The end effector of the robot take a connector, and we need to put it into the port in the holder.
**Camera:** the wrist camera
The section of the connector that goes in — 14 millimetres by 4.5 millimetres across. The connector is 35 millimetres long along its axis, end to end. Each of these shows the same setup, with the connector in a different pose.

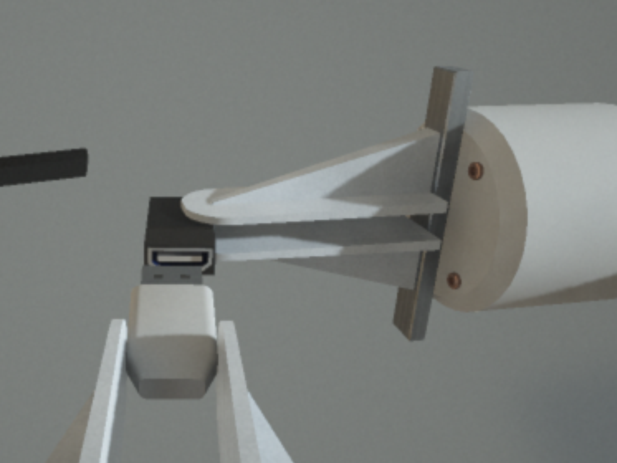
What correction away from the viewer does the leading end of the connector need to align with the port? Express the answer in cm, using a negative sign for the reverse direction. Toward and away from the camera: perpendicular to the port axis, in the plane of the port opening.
+0.06

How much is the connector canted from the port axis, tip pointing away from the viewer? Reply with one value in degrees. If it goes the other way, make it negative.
-12

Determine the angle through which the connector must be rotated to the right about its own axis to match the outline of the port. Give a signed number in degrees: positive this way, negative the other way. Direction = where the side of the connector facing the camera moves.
0
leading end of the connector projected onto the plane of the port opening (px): (171, 258)

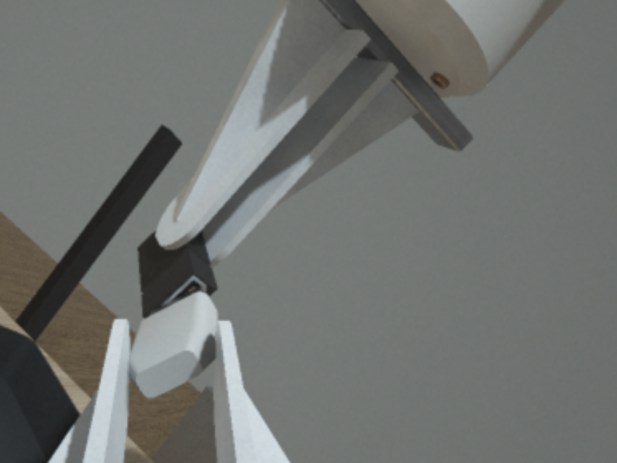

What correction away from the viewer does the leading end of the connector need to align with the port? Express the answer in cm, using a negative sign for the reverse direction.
0.00

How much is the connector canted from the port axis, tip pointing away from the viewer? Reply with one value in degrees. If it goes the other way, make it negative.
+15

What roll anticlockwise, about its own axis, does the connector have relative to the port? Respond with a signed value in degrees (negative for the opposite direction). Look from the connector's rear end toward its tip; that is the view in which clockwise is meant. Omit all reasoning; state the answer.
-17
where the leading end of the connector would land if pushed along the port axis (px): (180, 304)

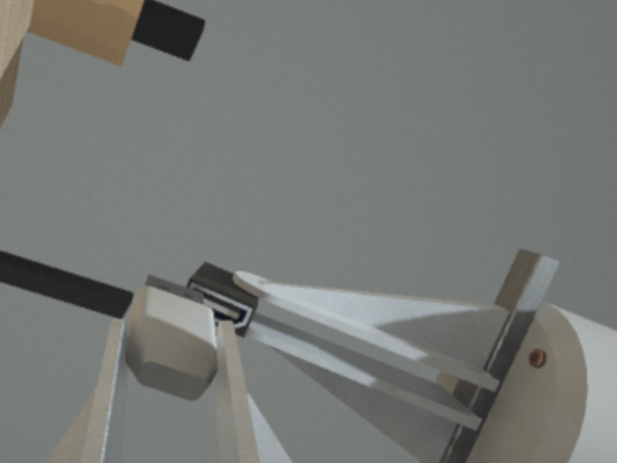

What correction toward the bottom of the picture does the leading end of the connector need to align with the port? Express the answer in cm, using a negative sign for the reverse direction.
+0.46

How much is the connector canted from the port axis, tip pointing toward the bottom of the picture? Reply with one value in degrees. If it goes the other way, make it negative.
-19

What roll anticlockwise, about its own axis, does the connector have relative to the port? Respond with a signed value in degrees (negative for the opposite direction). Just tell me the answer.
-1
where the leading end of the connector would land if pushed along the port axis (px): (175, 288)

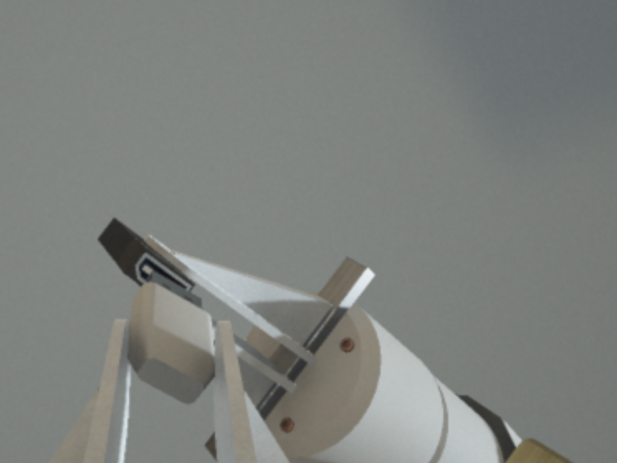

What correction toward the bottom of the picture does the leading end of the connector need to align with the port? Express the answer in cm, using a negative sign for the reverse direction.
+0.01

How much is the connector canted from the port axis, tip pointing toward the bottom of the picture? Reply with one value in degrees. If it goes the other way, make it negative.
-9

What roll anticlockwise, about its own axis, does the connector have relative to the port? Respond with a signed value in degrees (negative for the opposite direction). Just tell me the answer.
+9
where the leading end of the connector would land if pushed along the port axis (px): (161, 279)

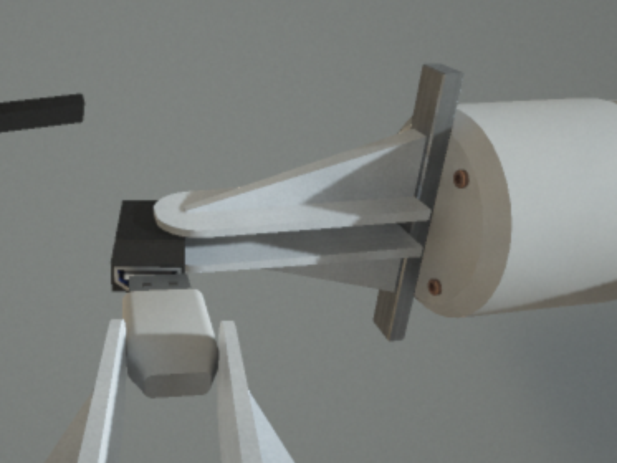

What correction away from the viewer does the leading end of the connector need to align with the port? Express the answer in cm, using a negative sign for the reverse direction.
+0.02

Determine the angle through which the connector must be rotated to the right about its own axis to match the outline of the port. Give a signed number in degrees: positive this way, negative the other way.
-1
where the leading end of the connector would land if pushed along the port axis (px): (158, 278)

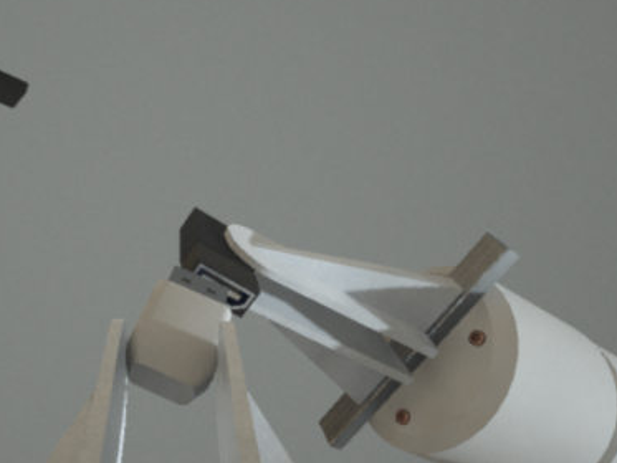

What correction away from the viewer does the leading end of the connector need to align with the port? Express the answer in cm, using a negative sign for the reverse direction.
+0.35

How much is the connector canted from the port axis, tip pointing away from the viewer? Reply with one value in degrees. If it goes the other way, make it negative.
-4

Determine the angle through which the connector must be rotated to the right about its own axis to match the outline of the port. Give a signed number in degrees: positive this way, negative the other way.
+12
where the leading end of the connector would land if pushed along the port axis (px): (198, 278)

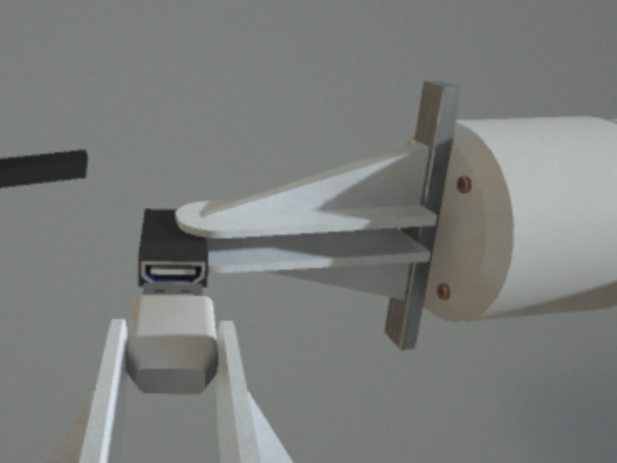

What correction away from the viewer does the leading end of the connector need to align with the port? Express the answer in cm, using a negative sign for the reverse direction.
0.00

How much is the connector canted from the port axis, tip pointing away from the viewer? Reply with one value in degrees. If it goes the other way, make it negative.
0

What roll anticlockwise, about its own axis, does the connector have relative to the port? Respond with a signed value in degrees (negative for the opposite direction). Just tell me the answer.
0
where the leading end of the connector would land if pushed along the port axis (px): (173, 273)

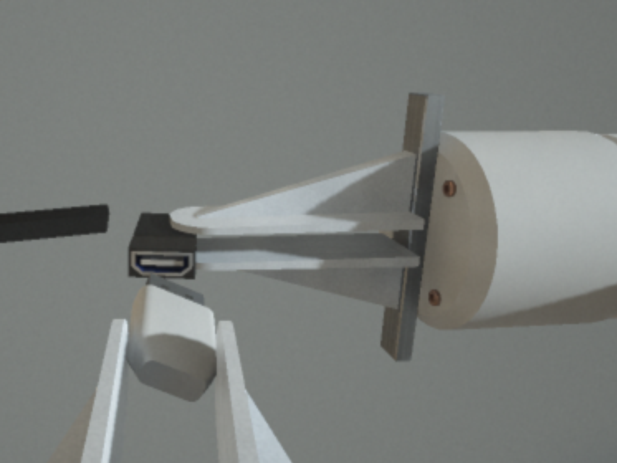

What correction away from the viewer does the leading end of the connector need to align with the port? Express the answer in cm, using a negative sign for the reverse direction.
-0.08

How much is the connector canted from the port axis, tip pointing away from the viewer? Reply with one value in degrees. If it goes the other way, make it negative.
-6

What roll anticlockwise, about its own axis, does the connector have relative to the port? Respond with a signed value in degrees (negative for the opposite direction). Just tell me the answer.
-24
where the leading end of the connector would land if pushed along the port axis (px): (176, 269)
